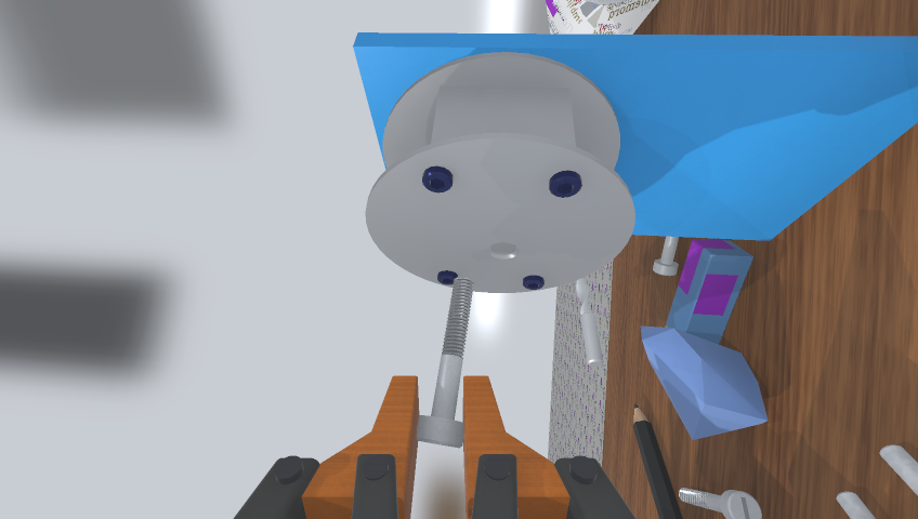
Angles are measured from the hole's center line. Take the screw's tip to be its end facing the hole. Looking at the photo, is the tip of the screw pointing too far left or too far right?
It's pointing too far right.

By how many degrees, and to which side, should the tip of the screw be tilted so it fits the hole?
4° to the left

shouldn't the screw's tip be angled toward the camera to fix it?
no

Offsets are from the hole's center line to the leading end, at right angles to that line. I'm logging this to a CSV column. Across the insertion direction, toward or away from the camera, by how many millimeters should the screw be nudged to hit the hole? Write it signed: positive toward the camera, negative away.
5

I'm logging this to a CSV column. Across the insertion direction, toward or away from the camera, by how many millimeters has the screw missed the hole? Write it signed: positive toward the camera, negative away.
-5

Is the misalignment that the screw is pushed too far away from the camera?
Yes

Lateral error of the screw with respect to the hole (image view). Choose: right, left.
Left

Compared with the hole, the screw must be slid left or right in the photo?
Right
